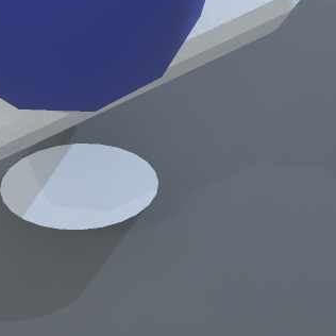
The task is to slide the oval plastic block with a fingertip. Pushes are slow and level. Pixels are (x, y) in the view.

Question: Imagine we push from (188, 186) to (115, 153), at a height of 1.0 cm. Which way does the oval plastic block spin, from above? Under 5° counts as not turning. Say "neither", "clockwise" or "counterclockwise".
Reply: counterclockwise
